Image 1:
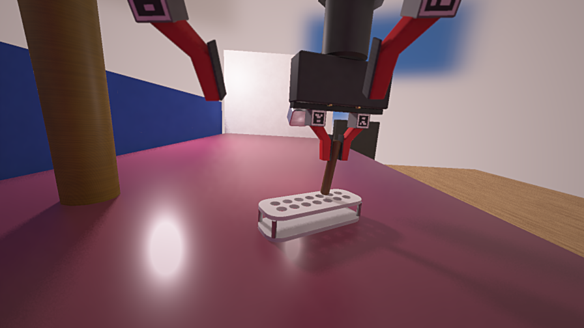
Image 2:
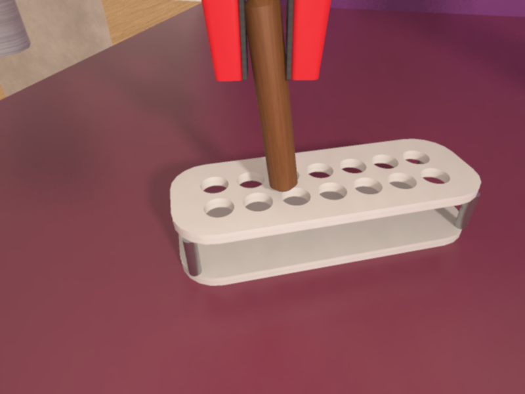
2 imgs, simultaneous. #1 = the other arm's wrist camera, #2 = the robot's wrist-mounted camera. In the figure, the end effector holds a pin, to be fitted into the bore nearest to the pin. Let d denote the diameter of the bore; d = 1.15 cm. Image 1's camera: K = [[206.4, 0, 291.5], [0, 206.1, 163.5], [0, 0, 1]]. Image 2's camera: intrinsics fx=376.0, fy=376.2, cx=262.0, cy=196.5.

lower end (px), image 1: [324, 194]
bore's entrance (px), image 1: [319, 196]
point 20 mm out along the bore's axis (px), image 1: [321, 180]
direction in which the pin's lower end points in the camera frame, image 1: [-0.18, 0.96, 0.20]
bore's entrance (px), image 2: [295, 196]
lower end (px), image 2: [283, 186]
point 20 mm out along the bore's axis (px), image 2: [298, 151]
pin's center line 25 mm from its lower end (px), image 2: [276, 127]
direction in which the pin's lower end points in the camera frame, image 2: [0.13, 0.80, 0.58]
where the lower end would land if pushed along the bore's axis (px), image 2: [283, 192]
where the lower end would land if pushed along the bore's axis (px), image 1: [324, 196]
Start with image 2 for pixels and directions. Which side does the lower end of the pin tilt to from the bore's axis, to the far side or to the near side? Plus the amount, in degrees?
near side, 1.1 degrees
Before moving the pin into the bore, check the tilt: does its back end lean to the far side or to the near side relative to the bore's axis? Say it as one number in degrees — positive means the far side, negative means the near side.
1.1
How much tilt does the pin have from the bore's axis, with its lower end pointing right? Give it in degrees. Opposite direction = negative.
6.9
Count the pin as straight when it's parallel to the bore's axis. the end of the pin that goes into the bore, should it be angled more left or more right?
left
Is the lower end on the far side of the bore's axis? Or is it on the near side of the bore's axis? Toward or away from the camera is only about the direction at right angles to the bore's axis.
far side
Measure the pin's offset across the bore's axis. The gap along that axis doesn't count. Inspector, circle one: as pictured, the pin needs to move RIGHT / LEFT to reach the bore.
Right
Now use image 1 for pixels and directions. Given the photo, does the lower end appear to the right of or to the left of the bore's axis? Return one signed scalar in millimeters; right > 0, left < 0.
5
